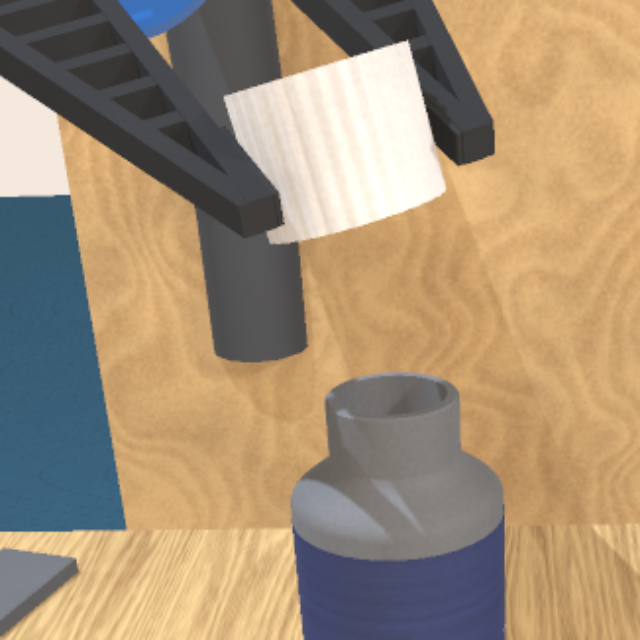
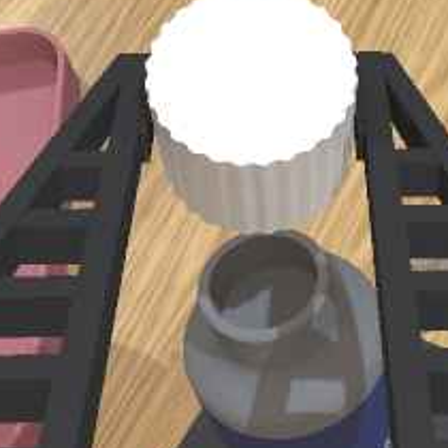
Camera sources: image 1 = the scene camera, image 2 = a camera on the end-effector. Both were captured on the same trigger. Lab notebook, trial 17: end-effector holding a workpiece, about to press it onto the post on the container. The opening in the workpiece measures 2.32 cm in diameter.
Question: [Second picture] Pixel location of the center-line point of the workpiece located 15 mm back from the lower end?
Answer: (253, 95)
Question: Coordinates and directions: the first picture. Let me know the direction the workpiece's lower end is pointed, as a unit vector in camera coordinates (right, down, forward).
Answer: [0.27, 0.88, 0.38]
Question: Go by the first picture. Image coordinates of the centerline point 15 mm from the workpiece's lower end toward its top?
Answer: (327, 111)
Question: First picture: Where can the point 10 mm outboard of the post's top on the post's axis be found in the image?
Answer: (388, 335)
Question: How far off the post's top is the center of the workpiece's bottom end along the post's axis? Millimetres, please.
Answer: 30.1 mm
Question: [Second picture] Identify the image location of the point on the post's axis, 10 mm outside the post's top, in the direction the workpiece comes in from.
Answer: (250, 247)
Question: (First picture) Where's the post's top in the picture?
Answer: (392, 394)
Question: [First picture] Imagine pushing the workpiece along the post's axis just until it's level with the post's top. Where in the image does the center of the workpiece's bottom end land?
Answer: (369, 406)
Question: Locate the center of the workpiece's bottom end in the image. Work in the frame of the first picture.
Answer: (357, 215)
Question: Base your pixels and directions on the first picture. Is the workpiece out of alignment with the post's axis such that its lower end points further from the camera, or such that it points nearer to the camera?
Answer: Nearer
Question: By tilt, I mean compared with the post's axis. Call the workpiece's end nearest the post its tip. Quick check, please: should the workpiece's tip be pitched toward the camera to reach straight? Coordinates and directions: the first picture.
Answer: No
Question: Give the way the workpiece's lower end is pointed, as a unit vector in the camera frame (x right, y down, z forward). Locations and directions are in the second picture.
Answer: [-0.03, 0.46, 0.89]
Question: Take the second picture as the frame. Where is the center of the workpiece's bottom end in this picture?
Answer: (257, 148)
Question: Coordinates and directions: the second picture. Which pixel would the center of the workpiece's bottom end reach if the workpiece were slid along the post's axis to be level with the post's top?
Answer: (294, 260)
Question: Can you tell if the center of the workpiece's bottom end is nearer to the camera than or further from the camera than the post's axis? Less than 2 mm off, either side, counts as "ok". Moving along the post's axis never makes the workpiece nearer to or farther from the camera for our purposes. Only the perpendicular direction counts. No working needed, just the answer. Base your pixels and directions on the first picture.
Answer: Nearer
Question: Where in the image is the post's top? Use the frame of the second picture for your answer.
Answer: (263, 280)
